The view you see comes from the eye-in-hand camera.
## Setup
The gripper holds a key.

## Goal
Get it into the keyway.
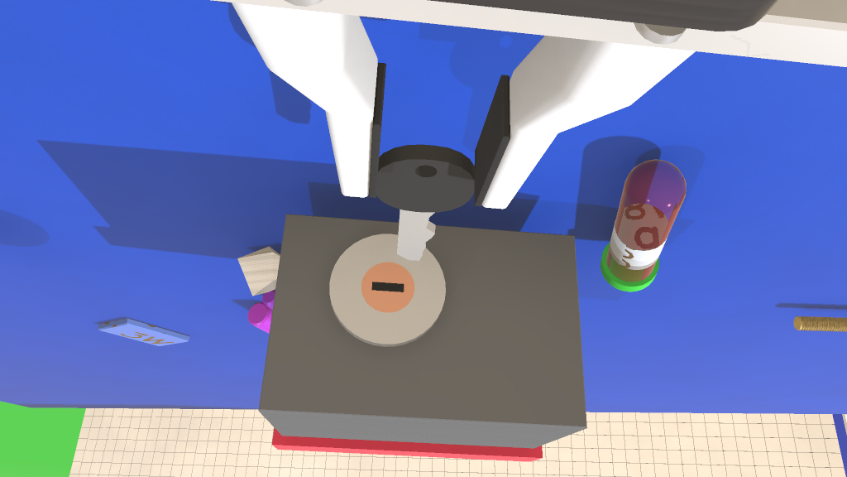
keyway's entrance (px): (388, 287)
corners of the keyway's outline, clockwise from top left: (372, 281), (404, 283), (403, 292), (371, 290)
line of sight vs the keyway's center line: 19°
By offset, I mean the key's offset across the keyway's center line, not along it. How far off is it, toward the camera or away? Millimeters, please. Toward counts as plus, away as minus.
-1.2 mm
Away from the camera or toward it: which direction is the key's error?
Away from the camera.
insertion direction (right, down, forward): [-0.10, 0.40, 0.91]
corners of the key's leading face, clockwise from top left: (409, 252), (419, 252), (419, 260), (408, 260)
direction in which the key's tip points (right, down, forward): [-0.07, 0.44, 0.89]
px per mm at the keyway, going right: 3.7
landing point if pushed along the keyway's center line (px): (407, 286)
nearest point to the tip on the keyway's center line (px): (392, 257)
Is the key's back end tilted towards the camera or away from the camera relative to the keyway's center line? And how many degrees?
2° away
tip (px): (414, 256)
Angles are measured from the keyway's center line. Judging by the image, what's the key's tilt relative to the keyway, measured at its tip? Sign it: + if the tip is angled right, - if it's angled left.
2°
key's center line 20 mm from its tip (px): (419, 216)
